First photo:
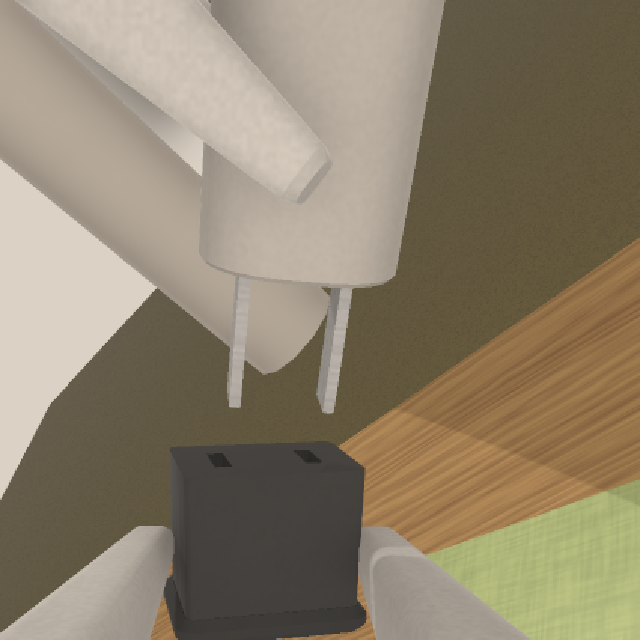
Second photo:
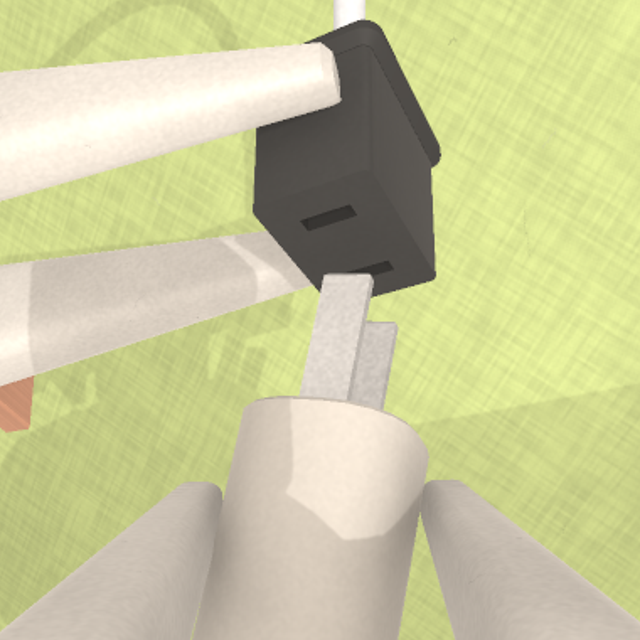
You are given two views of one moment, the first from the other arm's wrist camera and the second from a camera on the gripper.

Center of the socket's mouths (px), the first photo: [263, 458]
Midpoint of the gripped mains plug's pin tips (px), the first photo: [279, 402]
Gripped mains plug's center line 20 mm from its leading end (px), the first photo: [296, 253]
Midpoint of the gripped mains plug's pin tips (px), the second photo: [363, 300]
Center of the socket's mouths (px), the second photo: [349, 246]
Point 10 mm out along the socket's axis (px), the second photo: [349, 309]
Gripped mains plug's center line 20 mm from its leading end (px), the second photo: [336, 439]
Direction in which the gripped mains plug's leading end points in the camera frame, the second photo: [0.19, -0.96, 0.22]
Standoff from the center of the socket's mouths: 7.5 mm
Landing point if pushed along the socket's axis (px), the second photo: [363, 253]
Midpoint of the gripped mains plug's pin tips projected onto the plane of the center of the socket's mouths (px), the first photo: [278, 455]
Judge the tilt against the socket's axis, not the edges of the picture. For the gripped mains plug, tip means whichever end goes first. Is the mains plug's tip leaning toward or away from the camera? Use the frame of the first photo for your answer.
It's leaning away from the camera.
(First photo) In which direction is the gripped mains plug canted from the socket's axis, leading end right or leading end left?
Left
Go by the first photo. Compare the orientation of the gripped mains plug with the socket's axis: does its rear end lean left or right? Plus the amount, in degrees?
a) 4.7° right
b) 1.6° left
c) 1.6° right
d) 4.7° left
a
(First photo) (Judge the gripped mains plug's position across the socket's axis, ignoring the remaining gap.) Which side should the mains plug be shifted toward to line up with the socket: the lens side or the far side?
the lens side
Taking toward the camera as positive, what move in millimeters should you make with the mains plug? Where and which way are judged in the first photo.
1.6 mm
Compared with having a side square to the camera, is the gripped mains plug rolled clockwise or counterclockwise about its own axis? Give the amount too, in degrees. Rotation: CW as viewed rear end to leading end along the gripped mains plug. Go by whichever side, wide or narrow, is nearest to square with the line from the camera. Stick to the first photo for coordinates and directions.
8.1° counterclockwise
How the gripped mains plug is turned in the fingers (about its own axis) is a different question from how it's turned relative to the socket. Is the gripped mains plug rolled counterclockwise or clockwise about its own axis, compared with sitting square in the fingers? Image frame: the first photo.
Counterclockwise
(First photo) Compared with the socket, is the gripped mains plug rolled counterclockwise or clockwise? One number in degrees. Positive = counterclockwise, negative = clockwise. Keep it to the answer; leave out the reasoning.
-7.8
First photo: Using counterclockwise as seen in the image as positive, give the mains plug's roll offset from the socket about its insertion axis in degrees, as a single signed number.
-7.8
